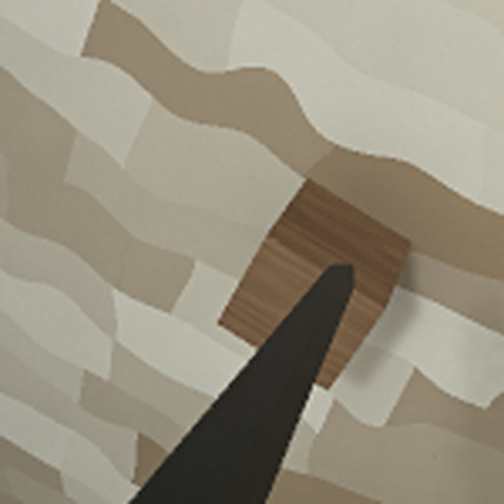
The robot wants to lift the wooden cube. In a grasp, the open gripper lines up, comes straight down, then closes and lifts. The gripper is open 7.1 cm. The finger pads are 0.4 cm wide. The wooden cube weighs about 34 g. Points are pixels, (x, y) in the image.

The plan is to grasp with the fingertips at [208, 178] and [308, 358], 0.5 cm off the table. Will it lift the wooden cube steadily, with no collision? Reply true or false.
false
